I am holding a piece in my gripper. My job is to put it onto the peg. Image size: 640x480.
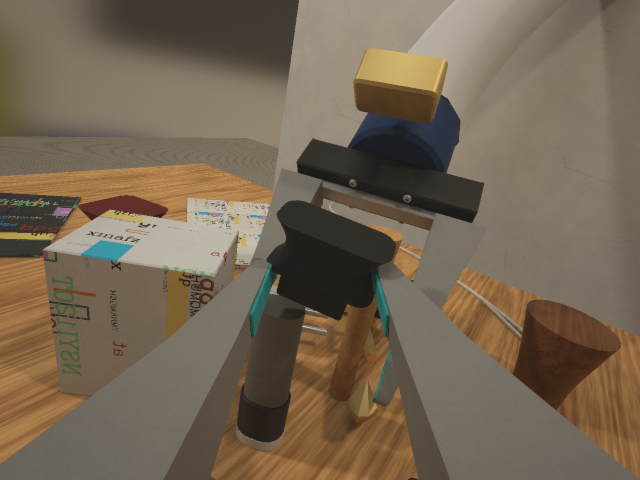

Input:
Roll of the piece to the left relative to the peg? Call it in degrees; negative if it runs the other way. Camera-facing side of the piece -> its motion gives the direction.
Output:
1

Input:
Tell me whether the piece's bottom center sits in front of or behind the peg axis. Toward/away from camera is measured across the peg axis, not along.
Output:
Behind

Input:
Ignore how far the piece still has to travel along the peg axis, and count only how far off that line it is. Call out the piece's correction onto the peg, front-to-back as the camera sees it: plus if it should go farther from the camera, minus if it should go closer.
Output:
-3 mm

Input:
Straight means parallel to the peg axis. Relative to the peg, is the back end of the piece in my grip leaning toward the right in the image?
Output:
Yes

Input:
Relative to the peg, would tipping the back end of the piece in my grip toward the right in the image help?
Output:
No

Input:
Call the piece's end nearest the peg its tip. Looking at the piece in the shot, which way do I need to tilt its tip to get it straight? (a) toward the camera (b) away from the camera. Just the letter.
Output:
a

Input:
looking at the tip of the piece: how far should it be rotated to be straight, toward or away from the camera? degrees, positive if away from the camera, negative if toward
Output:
-12°

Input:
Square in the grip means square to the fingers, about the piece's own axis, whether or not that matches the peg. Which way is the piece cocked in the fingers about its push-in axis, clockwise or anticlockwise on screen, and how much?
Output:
clockwise, 17°

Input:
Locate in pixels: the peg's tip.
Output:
(280, 306)

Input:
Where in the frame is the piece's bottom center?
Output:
(315, 290)

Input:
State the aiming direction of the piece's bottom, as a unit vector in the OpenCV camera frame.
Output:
[-0.25, 0.79, 0.56]

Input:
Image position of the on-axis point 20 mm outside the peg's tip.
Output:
(288, 261)

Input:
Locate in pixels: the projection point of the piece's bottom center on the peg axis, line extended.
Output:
(283, 288)

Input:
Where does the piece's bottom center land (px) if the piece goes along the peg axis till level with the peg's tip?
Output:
(312, 308)
